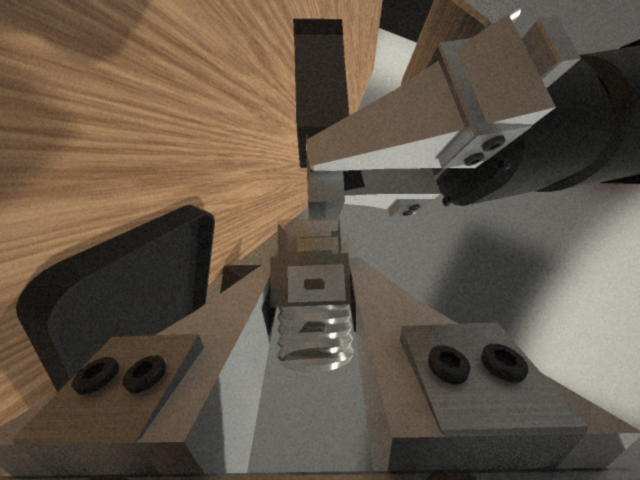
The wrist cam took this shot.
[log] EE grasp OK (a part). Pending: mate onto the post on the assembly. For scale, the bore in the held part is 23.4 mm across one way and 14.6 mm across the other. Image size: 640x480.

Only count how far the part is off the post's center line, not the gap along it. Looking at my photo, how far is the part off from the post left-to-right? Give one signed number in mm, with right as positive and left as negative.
-5.3 mm
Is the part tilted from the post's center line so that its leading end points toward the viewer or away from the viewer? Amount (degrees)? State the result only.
0°
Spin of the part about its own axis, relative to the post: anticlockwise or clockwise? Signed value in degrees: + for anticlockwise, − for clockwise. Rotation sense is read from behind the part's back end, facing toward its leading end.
5
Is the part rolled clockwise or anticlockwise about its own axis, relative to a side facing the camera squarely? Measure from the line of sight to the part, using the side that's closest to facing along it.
anticlockwise
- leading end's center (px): (311, 229)
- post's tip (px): (324, 212)
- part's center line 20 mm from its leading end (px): (313, 282)
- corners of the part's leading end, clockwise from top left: (276, 219), (339, 216), (337, 236), (291, 239)
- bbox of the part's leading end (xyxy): [276, 216, 339, 239]
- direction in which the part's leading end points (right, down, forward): [-0.04, -0.98, 0.21]
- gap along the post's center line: 6.8 mm
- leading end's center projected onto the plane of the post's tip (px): (311, 212)
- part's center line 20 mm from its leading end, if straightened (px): (313, 282)
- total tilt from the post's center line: 0°
